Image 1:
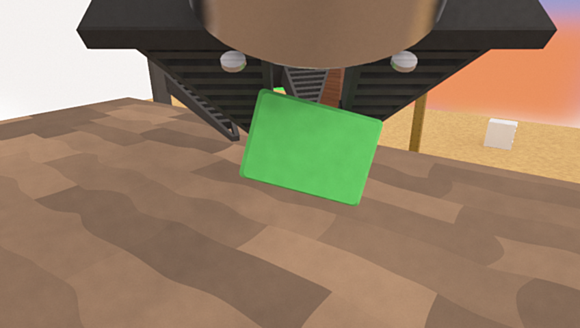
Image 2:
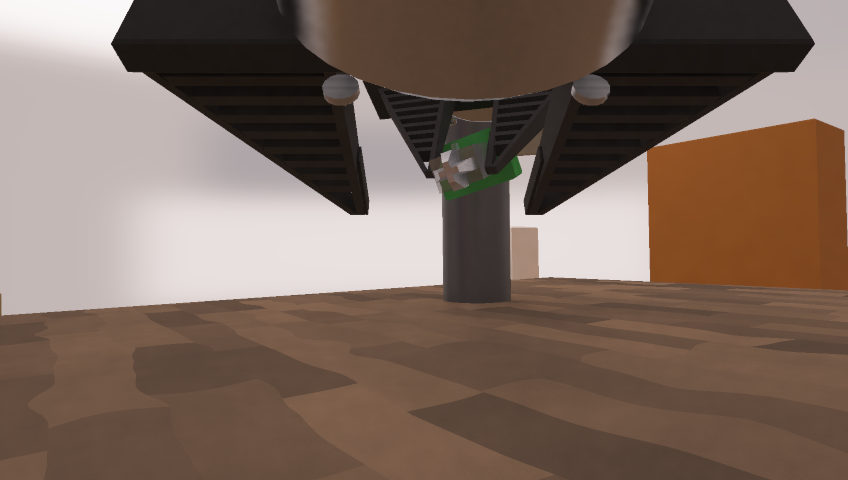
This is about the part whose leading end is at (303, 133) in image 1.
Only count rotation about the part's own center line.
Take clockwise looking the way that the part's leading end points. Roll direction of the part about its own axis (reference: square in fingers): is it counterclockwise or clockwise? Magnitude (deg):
Clockwise, 15 deg
